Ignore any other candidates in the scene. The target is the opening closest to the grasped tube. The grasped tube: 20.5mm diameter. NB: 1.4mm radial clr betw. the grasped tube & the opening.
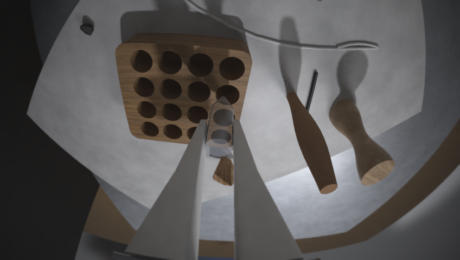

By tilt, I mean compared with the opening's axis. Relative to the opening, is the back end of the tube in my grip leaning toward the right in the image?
No

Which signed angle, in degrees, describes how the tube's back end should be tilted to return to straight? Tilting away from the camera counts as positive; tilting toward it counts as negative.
-4°

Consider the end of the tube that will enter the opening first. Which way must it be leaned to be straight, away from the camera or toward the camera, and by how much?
Away from the camera, 4°

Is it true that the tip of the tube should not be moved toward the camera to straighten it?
Yes

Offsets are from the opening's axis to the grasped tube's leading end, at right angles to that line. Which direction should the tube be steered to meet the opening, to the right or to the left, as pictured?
It should be steered to the right.
